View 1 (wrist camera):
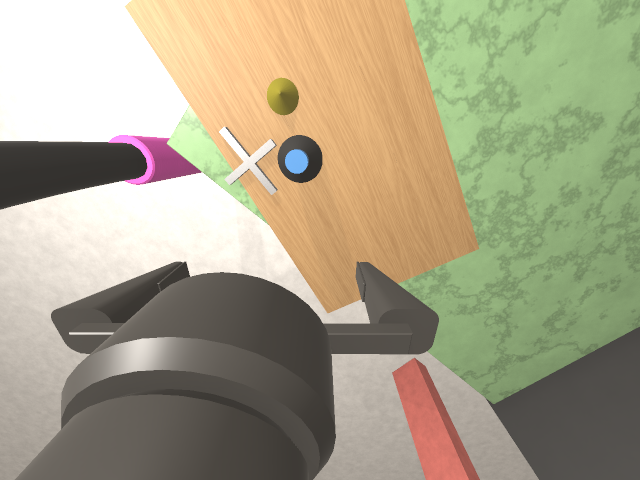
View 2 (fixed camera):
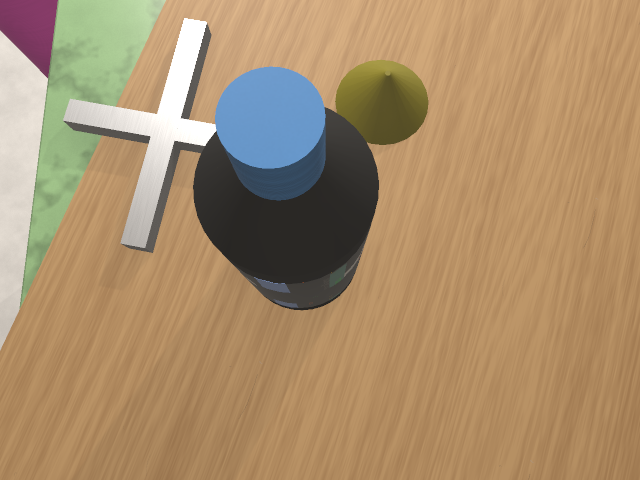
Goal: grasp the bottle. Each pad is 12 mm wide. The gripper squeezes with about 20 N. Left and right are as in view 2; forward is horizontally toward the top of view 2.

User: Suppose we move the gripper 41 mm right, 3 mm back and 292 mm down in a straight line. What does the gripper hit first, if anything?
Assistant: The bottle
